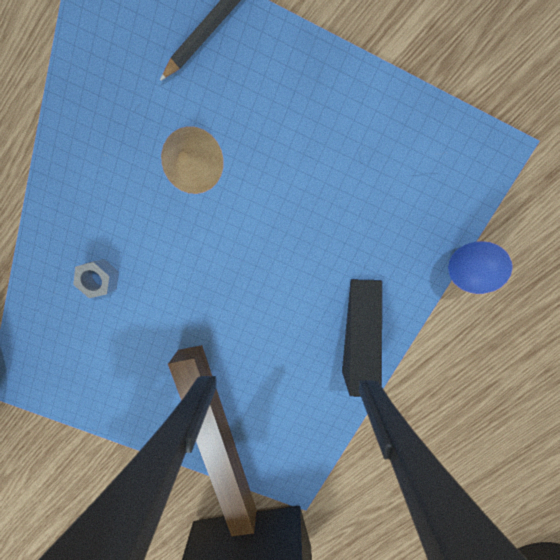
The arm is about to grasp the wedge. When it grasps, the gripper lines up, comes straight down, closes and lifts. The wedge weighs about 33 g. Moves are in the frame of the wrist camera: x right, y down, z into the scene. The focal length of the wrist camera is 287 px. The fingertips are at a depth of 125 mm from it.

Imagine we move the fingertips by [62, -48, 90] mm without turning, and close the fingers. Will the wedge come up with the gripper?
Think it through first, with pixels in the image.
Open fingertips: [325, 274] and [408, 276]
Their height above the table: 9 mm
Way in: clear.
Between the pads: nothing. They close 18 mm to the side of it.
Answer: No.
